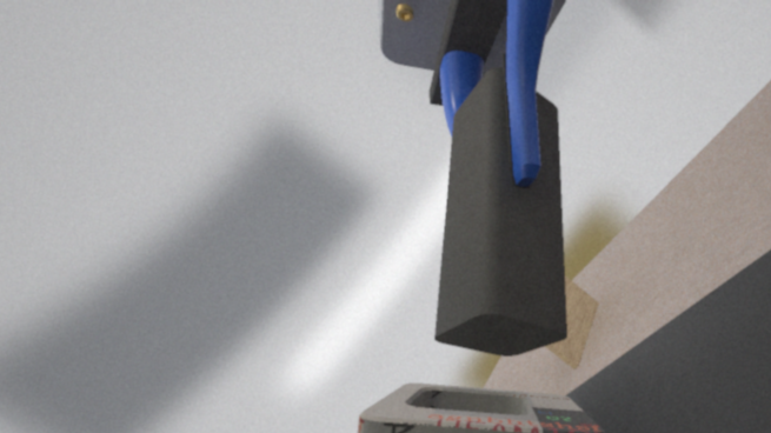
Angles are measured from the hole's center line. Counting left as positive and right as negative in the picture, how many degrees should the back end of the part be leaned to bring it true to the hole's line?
-3°
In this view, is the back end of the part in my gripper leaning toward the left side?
Yes
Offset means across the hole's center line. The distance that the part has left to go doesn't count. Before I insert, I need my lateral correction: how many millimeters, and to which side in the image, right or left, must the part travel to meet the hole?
5.0 mm, left
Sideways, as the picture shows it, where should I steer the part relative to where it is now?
Further left
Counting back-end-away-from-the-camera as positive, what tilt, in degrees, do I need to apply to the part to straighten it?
-20 degrees
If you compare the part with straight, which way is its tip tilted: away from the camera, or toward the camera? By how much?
Toward the camera, 20 degrees
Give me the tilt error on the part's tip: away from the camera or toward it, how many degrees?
Toward the camera, 20°
